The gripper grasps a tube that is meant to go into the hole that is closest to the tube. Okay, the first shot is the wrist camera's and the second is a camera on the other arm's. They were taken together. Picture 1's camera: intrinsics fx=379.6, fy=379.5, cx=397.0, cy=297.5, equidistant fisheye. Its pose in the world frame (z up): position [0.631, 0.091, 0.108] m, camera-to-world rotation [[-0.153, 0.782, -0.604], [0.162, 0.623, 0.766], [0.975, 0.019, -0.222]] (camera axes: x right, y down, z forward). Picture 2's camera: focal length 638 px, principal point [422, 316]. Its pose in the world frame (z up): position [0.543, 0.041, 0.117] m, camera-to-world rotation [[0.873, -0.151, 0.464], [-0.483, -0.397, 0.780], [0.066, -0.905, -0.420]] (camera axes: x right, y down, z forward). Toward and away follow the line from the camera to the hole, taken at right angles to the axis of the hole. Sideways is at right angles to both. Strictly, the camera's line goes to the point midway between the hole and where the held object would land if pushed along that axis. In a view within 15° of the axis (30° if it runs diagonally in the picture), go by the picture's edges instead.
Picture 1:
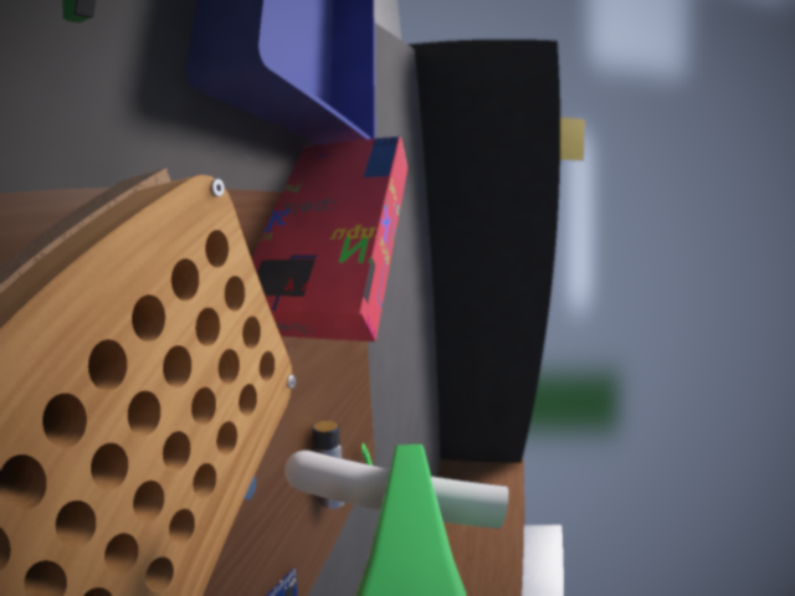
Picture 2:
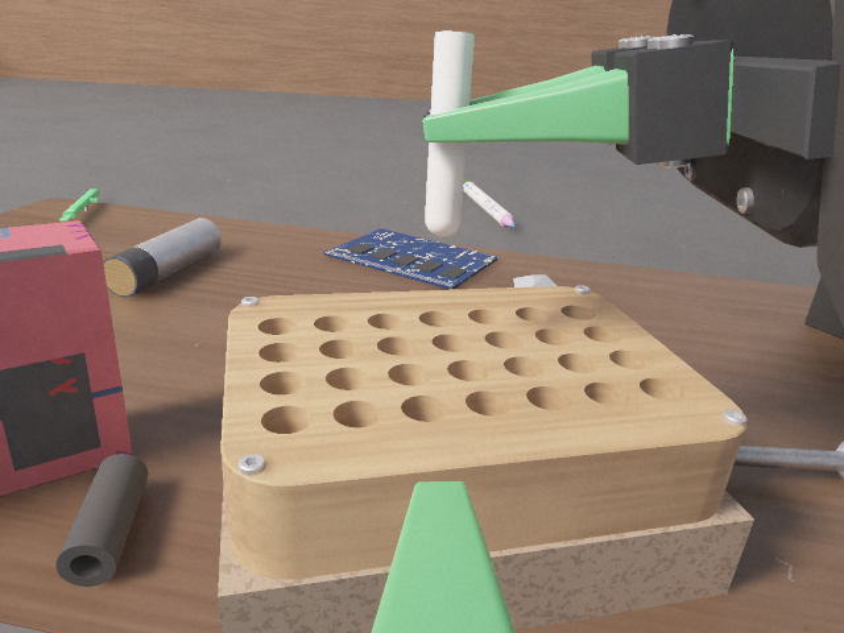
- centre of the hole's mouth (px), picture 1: [177, 451]
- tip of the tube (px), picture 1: [286, 466]
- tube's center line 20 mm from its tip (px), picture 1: [383, 489]
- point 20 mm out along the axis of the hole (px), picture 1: [246, 472]
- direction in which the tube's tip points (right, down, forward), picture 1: [-0.98, -0.13, 0.16]
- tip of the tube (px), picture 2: [441, 236]
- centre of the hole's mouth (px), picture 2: [451, 342]
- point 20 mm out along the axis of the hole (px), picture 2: [458, 267]
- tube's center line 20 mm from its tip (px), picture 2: [447, 147]
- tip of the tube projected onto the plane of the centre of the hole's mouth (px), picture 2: [433, 340]
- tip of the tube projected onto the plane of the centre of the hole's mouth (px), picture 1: [188, 440]
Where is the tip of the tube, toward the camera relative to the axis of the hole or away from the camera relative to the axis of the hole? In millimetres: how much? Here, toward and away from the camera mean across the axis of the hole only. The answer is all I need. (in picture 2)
0 mm
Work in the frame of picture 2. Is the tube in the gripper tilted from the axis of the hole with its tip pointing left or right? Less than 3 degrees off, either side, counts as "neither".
neither
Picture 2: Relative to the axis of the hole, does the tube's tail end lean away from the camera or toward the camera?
away
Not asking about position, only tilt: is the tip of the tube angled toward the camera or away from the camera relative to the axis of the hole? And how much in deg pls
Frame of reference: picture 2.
7.4 degrees toward
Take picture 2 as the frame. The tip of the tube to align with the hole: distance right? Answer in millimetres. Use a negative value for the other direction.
5
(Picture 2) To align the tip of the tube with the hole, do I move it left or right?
right
